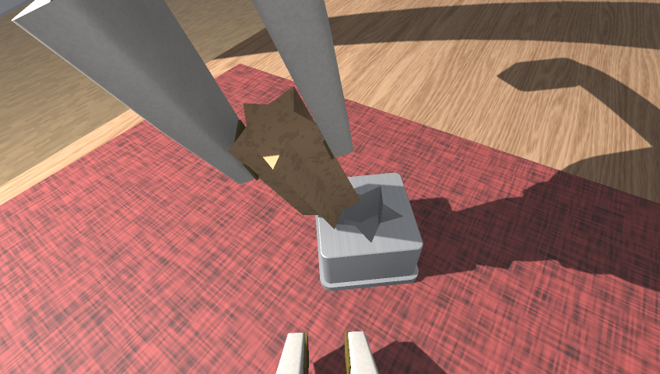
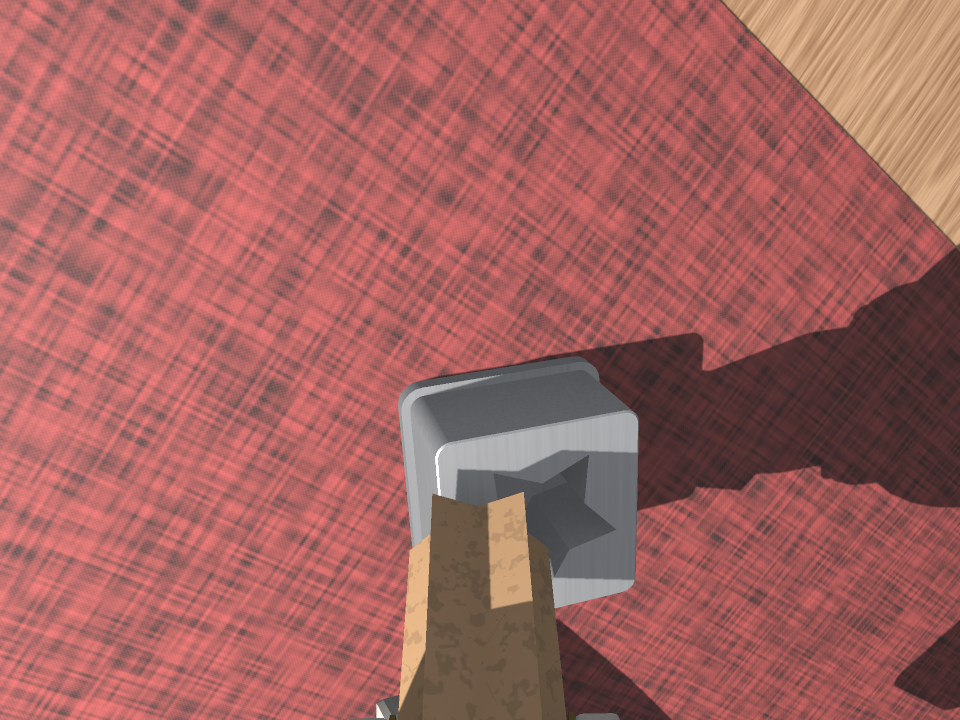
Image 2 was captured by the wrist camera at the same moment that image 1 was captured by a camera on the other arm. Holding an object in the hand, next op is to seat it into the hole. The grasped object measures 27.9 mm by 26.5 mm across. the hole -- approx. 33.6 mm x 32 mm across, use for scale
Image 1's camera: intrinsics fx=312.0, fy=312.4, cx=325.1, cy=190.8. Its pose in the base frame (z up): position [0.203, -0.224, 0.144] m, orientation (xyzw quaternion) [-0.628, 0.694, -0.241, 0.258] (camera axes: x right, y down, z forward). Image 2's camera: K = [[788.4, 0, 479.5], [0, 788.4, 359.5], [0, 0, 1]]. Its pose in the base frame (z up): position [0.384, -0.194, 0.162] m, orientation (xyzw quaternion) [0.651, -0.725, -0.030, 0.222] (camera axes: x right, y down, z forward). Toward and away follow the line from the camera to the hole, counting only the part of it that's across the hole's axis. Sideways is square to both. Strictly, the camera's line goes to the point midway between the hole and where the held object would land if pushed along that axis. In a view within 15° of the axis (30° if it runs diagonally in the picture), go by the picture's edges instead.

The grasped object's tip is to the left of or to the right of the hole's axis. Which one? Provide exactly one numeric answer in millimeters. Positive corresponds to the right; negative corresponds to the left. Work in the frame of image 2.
-12.4

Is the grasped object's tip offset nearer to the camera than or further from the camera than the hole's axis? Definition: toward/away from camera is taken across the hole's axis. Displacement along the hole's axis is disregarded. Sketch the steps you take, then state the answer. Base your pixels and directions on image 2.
Image 2: leading end at (478, 534), hole at (543, 523)
Image 1: leading end at (330, 199), hole at (364, 210)
Let g be the gap along the axis, d the offset away from image 2's camera, and s the offset to the right in image 2
s ≈ -12.4 mm
In image 2 it looks -5.5 mm out along the axis: 0.62 g + 0.79 d + 0.05 s = -5.5
In image 1 it looks 4.0 mm out along the axis: 0.61 g - 0.64 d + 0.47 s = 4.0
Solving: g = 5.3 mm, d = -10.3 mm
So: Nearer

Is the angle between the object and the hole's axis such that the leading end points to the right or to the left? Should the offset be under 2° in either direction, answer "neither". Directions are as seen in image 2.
Right

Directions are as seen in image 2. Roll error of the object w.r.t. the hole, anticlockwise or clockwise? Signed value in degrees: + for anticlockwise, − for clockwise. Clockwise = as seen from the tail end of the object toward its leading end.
0

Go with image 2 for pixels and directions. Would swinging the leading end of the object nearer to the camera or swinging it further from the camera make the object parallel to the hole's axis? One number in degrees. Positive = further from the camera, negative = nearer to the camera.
9
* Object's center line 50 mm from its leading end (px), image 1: (285, 144)
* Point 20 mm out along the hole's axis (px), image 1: (366, 181)
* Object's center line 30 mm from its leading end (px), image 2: (481, 674)
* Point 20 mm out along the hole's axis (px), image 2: (581, 579)
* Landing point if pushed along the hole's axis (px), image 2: (471, 520)
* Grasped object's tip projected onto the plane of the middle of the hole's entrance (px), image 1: (330, 206)
